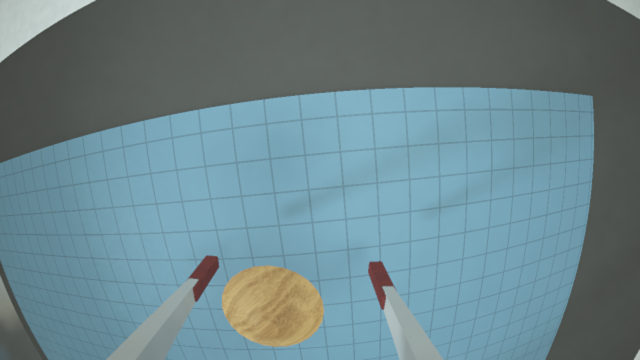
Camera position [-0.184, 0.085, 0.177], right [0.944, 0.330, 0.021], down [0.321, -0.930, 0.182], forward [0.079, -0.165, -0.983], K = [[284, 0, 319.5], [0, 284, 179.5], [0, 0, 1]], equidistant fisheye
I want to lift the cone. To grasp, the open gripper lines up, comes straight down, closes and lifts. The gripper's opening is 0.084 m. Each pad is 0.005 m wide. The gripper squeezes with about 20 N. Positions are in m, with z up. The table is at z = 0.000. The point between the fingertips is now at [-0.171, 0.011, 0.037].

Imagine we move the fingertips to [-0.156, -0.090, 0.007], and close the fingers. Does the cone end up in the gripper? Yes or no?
No

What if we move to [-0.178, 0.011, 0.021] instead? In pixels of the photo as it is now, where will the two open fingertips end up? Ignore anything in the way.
[216, 246] and [353, 251]

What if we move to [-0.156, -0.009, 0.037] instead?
[236, 297] and [377, 301]
